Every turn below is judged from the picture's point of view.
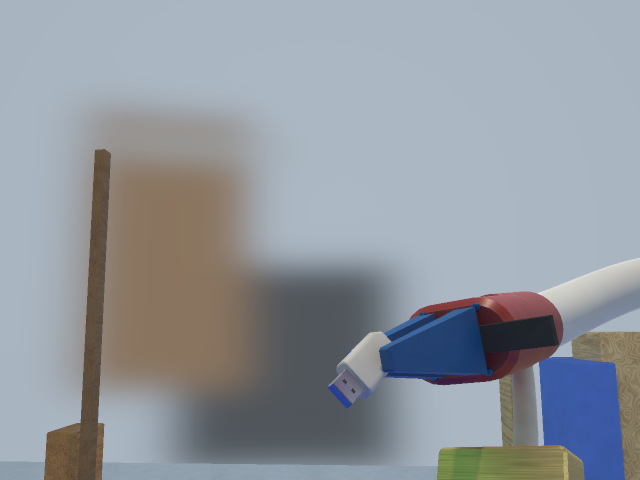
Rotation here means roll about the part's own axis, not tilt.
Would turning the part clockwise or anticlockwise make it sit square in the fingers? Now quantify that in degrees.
Clockwise, 26.2°
